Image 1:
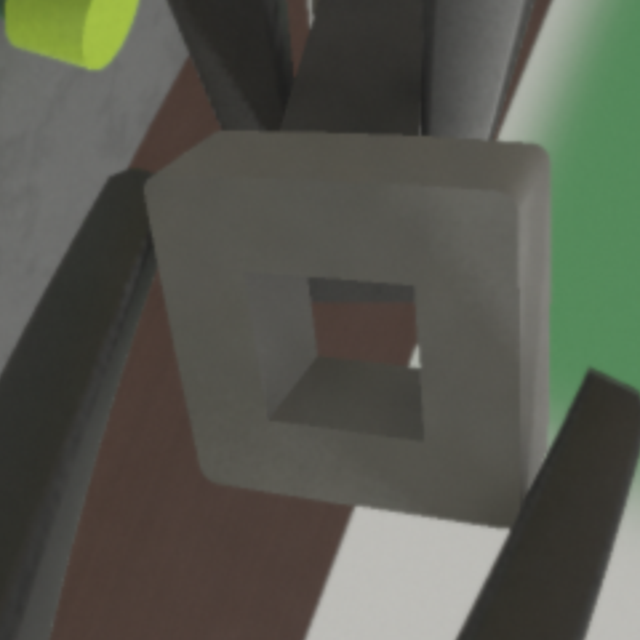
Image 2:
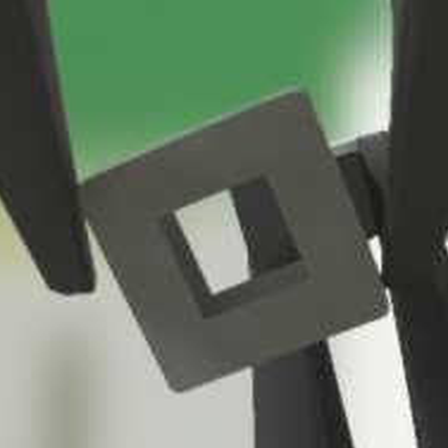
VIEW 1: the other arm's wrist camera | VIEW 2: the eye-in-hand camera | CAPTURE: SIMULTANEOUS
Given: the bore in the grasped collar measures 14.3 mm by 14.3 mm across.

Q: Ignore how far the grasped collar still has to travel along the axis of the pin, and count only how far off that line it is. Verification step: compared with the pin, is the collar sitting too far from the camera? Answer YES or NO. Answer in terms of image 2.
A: YES
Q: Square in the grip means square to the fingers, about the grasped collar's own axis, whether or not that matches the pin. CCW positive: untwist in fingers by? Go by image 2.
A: -21°
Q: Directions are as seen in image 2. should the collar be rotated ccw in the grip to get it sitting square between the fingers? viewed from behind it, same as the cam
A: no
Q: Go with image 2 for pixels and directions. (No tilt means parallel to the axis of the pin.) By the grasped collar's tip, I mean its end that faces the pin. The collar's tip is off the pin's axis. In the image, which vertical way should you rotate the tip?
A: Down
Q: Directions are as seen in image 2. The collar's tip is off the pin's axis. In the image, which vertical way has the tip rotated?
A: Up
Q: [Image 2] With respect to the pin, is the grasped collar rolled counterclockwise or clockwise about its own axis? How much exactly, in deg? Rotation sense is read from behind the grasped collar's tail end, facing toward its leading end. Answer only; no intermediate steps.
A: 5° counterclockwise
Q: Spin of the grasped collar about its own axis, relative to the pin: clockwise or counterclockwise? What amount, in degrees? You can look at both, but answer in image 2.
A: 5° counterclockwise
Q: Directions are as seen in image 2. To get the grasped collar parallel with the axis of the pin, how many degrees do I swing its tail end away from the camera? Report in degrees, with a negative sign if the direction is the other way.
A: 16
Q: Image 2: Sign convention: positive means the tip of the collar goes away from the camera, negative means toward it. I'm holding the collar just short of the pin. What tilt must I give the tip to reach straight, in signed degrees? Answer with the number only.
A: -16
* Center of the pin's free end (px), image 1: [343, 244]
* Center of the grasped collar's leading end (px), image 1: [382, 295]
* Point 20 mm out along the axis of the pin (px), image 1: [324, 386]
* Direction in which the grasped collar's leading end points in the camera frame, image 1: [0.30, -0.59, 0.75]
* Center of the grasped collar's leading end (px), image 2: [239, 228]
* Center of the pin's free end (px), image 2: [285, 220]
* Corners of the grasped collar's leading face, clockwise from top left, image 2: [89, 172], [302, 81], [386, 289], [183, 365]
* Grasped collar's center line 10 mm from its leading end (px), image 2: [234, 246]
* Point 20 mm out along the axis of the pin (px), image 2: [228, 245]
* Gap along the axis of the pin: 0.7 cm
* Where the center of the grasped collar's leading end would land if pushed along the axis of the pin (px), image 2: [258, 221]
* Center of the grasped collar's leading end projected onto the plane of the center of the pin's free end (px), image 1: [386, 252]
